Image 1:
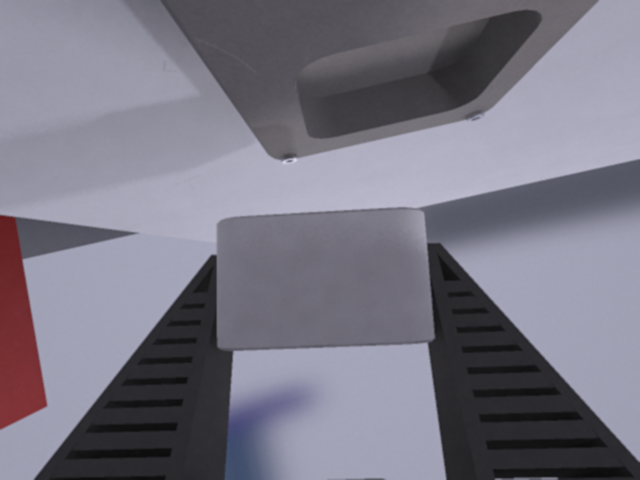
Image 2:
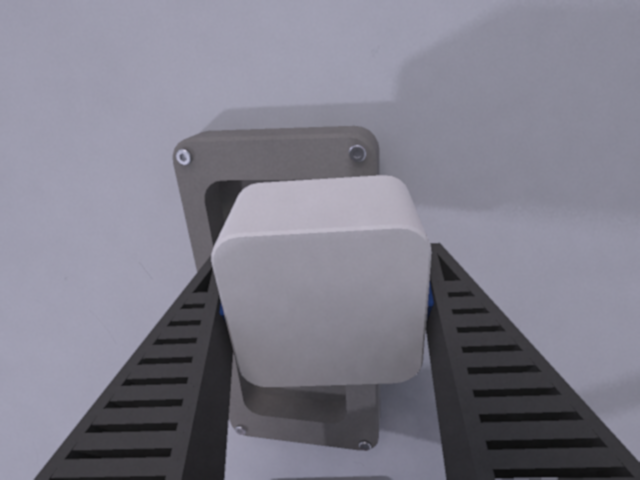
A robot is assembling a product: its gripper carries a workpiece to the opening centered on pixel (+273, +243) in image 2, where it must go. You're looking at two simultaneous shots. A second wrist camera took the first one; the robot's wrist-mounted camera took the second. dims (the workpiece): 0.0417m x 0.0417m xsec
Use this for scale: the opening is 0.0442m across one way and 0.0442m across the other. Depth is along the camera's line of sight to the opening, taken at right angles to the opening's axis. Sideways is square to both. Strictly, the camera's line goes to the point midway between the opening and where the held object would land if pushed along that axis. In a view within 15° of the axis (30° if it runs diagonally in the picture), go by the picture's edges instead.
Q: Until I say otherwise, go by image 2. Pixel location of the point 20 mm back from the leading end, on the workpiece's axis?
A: (325, 303)
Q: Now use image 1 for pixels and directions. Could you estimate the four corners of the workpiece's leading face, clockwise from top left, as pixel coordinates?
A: (211, 217), (426, 205), (398, 238), (257, 245)
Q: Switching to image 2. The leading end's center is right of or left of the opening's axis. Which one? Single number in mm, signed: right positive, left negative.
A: 15.0
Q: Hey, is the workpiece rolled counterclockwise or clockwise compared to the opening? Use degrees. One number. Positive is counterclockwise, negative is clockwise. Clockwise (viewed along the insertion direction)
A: 0
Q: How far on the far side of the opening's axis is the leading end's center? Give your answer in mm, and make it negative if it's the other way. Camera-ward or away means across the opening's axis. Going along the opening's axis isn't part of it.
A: -20.2
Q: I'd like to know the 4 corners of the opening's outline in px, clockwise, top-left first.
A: (200, 180), (335, 179), (341, 302), (222, 296)
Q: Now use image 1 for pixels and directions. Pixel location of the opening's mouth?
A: (402, 90)
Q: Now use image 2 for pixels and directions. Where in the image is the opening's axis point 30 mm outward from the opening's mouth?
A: (240, 291)
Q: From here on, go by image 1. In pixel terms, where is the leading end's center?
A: (323, 230)
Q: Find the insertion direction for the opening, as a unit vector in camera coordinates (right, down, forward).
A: [-0.21, -0.98, 0.06]
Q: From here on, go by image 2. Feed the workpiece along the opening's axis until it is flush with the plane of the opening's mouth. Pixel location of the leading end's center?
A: (340, 217)
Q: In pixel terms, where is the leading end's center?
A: (326, 253)
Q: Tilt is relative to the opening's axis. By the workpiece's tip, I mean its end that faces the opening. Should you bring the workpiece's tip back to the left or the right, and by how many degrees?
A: The right, 11°
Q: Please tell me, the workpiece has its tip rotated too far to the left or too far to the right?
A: Too far to the left.
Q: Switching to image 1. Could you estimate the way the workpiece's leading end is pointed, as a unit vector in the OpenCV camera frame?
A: [-0.04, -0.99, 0.15]
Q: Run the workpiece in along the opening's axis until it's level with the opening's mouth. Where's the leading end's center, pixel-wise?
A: (301, 129)
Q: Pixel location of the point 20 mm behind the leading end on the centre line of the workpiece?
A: (327, 315)
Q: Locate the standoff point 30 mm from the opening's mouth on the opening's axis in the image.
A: (433, 226)
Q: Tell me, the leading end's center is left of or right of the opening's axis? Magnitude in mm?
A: Left, 24.0 mm
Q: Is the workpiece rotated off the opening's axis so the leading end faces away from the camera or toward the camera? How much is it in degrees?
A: Away, 7°
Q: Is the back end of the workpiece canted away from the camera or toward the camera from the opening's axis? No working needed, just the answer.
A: Toward
